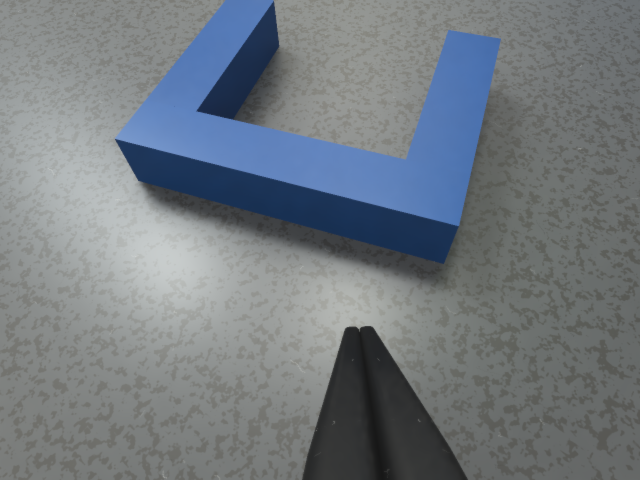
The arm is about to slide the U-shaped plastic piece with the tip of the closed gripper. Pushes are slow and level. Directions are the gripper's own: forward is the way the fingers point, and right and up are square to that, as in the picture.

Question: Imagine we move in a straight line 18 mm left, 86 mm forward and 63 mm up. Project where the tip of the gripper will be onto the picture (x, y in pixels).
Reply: (306, 122)

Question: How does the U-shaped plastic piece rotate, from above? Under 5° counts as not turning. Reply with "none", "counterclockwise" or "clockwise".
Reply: none

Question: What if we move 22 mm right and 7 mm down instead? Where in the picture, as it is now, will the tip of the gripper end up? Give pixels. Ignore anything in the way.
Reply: (421, 351)
